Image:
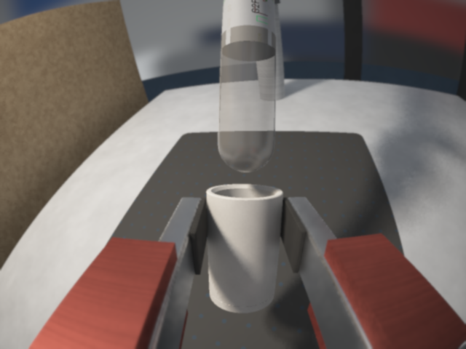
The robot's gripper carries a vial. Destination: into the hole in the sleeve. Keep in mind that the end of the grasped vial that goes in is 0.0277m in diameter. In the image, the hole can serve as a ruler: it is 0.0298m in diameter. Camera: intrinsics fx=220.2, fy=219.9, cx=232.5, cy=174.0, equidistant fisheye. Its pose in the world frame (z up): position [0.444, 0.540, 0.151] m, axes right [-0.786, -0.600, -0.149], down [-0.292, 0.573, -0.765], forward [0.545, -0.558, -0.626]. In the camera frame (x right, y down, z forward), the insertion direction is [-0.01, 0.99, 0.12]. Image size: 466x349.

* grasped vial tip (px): [245, 171]
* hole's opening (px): [244, 190]
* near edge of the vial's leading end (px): [245, 172]
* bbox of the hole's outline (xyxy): [214, 185, 275, 197]
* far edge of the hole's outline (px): [244, 185]
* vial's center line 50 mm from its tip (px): [248, 72]
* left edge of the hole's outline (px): [214, 189]
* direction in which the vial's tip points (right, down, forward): [-0.03, 0.99, 0.16]
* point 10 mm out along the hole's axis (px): [245, 170]
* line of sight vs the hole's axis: 79°
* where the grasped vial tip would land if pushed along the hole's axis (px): [245, 189]
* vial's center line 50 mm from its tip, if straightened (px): [246, 73]
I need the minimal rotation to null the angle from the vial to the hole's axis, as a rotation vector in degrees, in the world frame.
[1, 2, 1]
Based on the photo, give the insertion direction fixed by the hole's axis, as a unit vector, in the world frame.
[-0.22, 0.51, -0.83]
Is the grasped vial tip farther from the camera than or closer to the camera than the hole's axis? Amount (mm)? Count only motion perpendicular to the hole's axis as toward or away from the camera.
Hard to tell from this view: somewhere between 6.0 mm closer and 5.0 mm farther. A closer look or another angle would help.
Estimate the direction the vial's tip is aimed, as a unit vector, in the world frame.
[-0.18, 0.49, -0.85]
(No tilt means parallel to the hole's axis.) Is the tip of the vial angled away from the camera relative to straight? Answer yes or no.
yes
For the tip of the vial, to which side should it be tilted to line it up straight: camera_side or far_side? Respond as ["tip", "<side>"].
["tip", "camera_side"]
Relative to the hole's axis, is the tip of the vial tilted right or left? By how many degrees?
left, 1°
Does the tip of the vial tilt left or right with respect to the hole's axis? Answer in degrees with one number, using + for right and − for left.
-1
